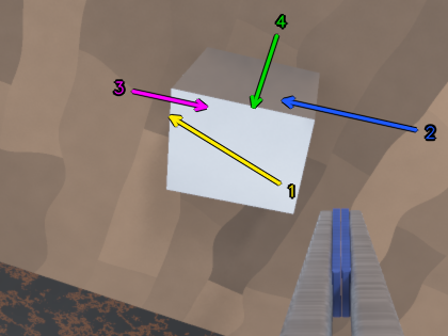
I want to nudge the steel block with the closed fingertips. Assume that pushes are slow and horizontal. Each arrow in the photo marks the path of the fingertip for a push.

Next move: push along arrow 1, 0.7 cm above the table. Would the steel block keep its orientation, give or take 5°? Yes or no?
No
